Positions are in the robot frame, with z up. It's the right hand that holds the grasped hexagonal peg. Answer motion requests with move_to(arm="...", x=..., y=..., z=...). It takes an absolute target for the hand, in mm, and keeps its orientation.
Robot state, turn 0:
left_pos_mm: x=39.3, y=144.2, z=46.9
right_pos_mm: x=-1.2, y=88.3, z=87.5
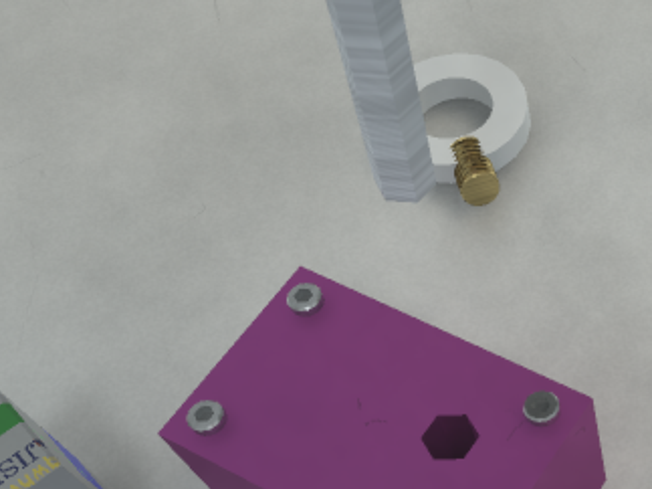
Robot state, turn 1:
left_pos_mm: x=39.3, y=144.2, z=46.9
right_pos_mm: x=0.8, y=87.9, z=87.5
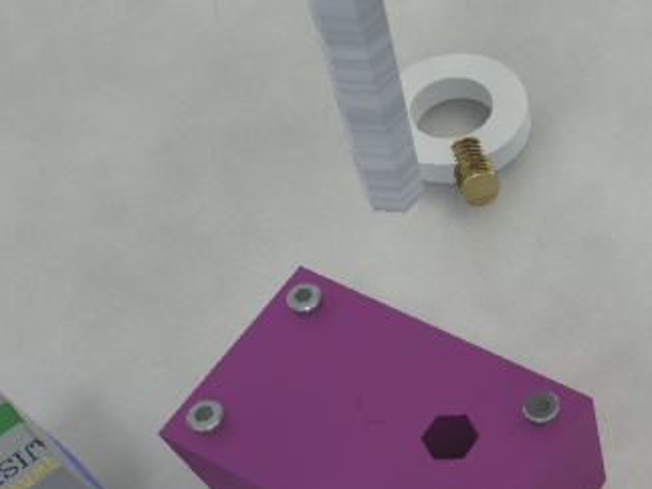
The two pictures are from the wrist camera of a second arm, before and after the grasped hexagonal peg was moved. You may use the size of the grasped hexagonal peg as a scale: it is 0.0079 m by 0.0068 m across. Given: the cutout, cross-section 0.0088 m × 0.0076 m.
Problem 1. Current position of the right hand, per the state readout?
x=0.8, y=87.9, z=87.5
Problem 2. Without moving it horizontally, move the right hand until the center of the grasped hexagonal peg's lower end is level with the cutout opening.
move_to(arm="right", x=0.8, y=87.9, z=58.6)
